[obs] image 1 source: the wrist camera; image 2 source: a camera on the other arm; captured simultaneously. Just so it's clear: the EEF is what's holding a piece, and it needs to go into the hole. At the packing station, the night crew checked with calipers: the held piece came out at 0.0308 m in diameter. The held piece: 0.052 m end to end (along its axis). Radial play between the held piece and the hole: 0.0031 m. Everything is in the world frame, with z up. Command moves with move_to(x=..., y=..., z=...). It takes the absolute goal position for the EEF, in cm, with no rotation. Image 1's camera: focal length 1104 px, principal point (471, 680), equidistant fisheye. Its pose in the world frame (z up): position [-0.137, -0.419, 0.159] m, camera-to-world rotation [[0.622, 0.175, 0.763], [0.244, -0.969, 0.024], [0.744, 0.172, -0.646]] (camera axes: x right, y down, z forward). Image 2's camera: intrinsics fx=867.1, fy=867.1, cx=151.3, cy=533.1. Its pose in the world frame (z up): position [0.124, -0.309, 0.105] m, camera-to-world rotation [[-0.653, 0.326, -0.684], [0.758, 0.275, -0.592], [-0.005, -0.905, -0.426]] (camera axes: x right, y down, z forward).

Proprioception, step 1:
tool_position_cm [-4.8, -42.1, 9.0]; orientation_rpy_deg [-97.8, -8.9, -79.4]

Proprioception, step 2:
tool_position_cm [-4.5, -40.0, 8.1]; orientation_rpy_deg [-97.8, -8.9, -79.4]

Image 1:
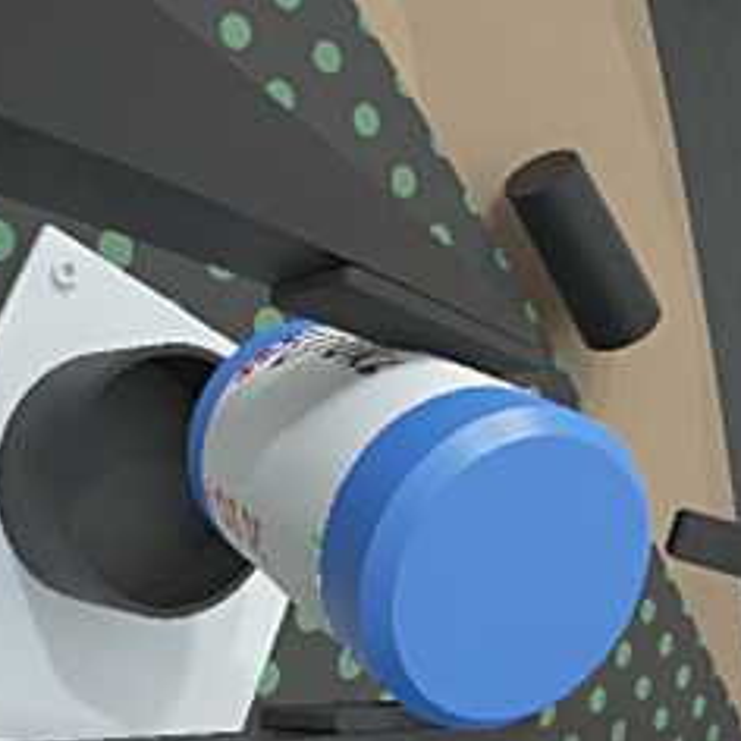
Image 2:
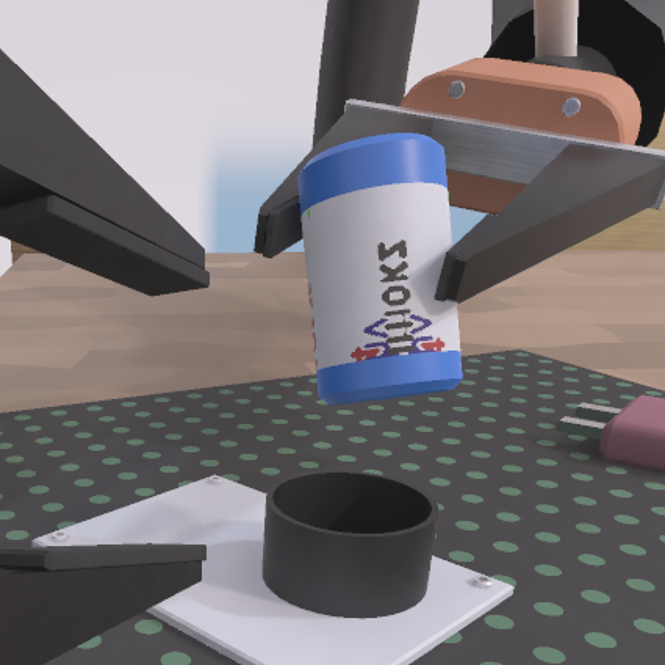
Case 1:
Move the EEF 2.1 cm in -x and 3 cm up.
move_to(x=-6.6, y=-40.0, z=11.1)
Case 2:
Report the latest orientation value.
[-97.8, -8.9, -79.4]
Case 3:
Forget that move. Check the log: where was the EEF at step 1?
[-4.8, -42.1, 9.0]
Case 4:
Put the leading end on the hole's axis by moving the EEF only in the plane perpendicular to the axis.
move_to(x=-4.4, y=-40.6, z=8.1)
